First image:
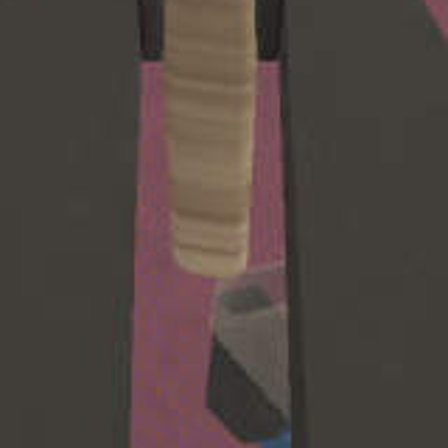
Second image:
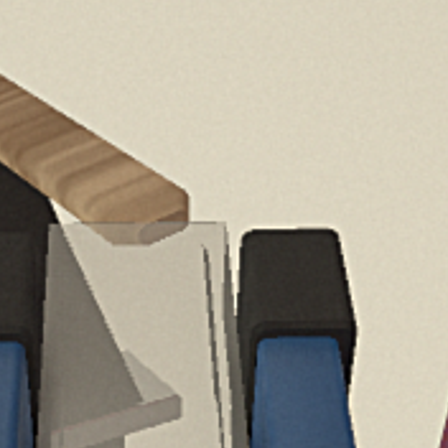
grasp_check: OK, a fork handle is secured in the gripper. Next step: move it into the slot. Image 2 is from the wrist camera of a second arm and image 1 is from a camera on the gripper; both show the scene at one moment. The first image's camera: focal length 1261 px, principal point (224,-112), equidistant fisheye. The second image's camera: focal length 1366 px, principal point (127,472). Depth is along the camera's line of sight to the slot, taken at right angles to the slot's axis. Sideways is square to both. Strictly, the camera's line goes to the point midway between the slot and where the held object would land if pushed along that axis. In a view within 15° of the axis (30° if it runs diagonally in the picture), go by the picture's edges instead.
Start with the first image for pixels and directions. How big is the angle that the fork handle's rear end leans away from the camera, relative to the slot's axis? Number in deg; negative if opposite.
-26
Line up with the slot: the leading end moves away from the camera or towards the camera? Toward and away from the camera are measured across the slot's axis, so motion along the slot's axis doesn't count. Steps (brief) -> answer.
The first image: leading end at (209,269), slot at (262,289)
The second image: leading end at (164,227), slot at (138,264)
Let g be the gap along the axis, d the offset away from the first image's camera, and s the offset to the right in the first image
s ≈ -4.8 mm
In the first image it looks 7.6 mm out along the axis: 0.71 g + 0.7 d + 0.01 s = 7.6
In the second image it looks 3.2 mm across the axis (right is positive): 0.54 d - 0.84 s = 3.2
Solving: g = 12.3 mm, d = -1.5 mm
So: away
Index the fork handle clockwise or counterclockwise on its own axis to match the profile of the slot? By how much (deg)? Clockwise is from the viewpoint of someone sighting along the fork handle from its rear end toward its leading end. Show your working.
Across its leading end, its midline runs from (188,265) to (231,272)
Matched to the slot, that would run from (187,268) to (231,270)
So it's rolled about 8° clockwise
So: counterclockwise, 8°
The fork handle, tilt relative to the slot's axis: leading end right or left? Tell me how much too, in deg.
left, 17°
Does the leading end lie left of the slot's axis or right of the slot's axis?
left
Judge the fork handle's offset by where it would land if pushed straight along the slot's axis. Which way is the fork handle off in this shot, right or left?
It's off to the left.
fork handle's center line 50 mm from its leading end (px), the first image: (209,91)
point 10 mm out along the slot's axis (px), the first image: (235,254)
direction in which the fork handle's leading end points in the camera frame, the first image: [-0.01, 0.70, 0.71]
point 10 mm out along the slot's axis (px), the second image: (137,211)
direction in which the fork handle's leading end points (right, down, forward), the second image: [0.47, 0.47, -0.75]
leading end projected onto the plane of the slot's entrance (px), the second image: (166,291)
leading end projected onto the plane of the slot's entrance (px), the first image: (243,311)
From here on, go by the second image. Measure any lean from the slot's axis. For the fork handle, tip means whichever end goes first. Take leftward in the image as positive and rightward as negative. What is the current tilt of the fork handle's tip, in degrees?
-28°
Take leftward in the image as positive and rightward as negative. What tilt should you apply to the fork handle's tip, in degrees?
28°
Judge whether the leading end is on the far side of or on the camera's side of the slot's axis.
far side
